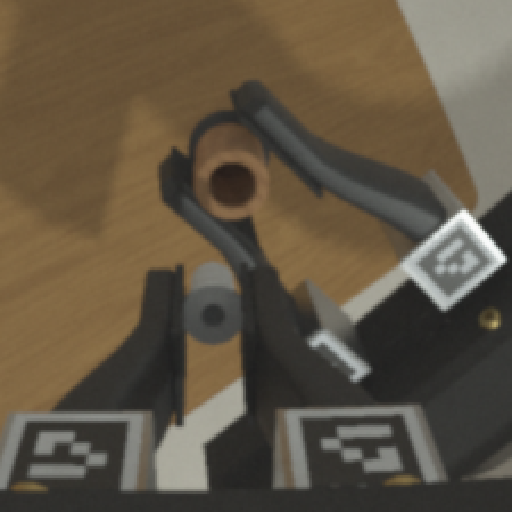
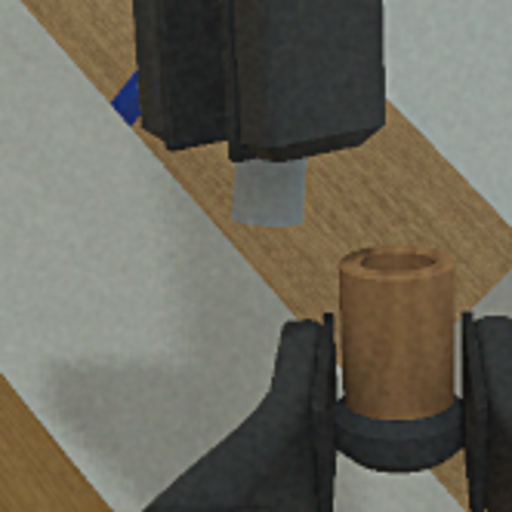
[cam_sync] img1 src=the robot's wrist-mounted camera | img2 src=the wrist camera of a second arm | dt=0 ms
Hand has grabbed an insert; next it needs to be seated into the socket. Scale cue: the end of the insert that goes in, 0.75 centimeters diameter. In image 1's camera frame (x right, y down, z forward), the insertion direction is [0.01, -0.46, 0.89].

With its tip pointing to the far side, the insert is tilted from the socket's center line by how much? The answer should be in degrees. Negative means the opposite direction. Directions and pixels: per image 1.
8
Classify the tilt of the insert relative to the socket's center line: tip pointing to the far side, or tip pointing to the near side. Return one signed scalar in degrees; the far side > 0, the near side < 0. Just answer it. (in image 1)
8
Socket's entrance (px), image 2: (396, 259)
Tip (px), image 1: (212, 282)
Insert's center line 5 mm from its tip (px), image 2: (269, 173)
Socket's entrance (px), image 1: (231, 185)
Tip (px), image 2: (267, 220)
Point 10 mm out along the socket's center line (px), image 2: (395, 173)
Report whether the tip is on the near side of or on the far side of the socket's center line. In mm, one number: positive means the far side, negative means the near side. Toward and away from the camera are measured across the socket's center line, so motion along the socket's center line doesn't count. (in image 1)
15.3
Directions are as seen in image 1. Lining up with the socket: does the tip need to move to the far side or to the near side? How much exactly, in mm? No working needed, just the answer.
15.3 mm to the near side
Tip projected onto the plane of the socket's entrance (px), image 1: (212, 265)
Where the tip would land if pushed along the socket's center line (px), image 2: (270, 284)
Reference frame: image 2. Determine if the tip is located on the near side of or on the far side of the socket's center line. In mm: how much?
7.8 mm to the near side
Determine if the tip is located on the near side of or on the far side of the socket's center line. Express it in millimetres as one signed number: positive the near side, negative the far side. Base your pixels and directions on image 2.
7.8
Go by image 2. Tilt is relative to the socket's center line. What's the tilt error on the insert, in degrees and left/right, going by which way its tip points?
6° left
